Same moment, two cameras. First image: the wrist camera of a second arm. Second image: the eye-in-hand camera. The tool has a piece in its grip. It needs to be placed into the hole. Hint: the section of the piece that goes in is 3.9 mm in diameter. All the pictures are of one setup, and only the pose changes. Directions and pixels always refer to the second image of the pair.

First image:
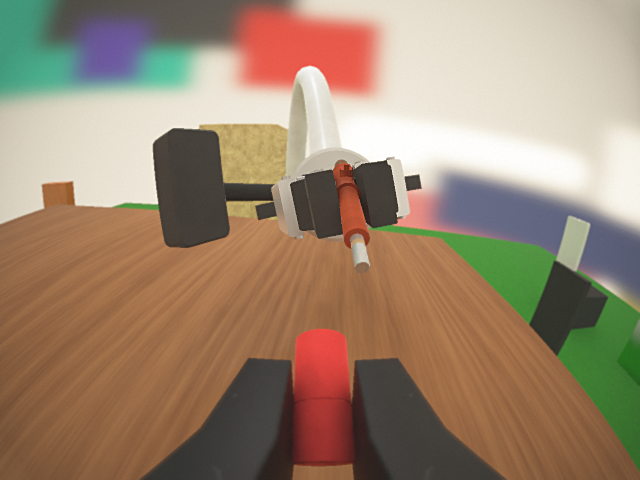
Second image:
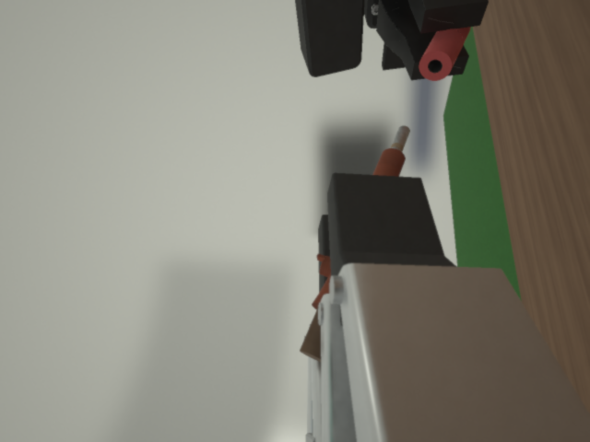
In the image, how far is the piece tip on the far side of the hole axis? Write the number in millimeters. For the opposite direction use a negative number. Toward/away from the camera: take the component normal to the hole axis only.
10
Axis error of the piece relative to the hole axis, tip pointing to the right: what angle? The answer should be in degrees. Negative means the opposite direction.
-4

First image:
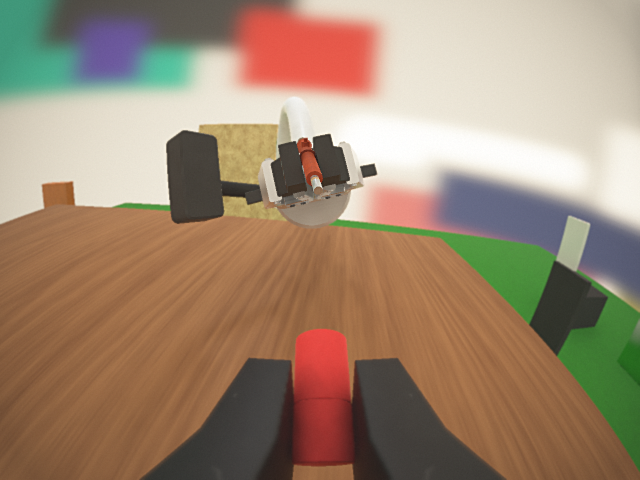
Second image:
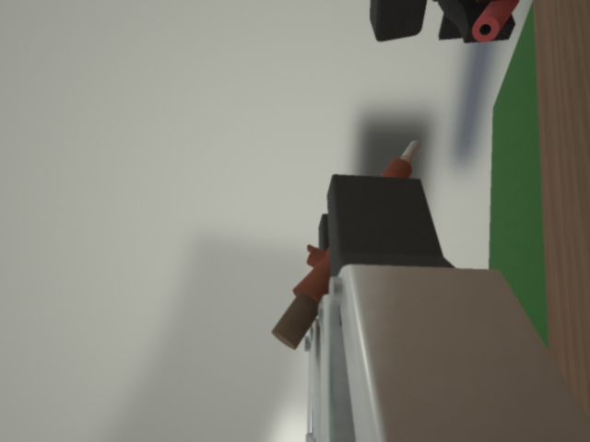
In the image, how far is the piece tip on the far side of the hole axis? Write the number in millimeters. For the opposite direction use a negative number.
-1
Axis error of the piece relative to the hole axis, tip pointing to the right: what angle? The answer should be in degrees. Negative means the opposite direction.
0

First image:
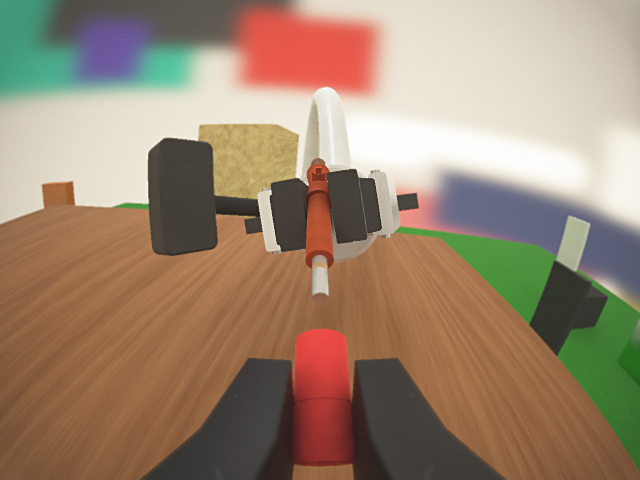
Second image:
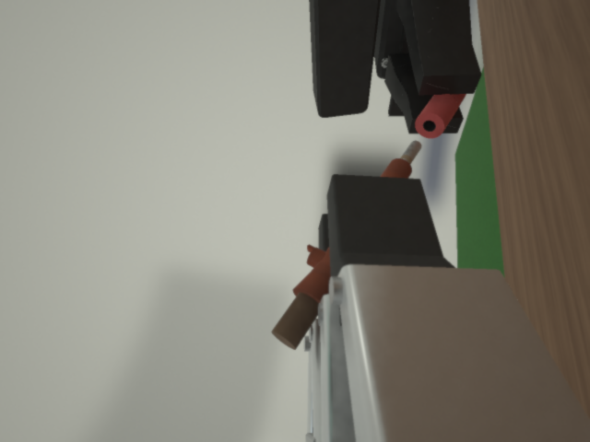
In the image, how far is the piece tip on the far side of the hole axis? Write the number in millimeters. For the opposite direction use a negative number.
0
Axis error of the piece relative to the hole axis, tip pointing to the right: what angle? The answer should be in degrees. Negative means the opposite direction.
0
